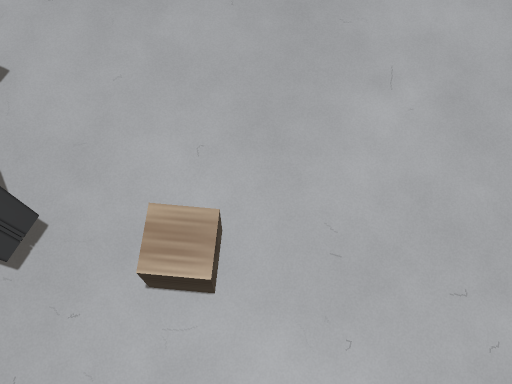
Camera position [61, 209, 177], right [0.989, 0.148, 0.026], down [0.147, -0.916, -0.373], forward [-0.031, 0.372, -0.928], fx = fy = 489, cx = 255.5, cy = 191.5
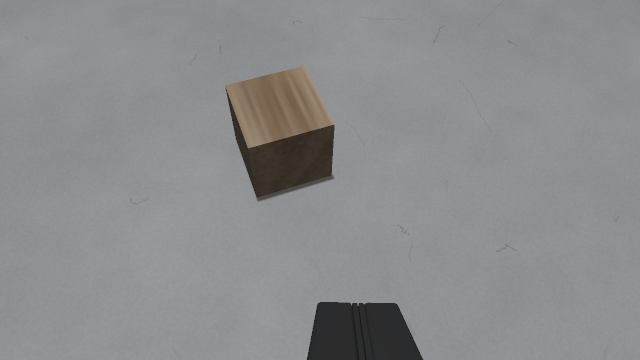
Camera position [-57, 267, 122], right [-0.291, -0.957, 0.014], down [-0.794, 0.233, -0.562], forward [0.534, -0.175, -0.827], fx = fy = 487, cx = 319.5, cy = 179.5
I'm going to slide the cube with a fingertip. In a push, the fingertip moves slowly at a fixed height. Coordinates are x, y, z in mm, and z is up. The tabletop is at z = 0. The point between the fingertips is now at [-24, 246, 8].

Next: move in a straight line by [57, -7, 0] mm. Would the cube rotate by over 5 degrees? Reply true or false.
true

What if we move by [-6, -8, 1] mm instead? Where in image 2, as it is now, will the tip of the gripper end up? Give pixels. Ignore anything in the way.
[397, 337]

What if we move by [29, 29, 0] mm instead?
[212, 246]
